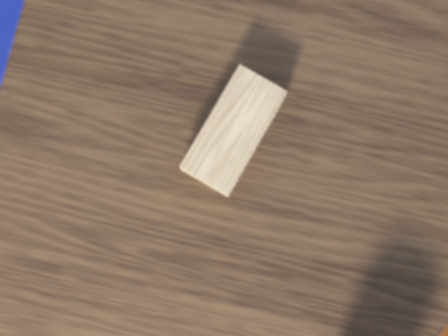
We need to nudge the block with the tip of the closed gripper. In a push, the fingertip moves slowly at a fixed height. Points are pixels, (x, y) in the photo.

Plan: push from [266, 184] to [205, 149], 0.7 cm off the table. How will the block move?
It slides, and turns clockwise by about 50° (seen from above).
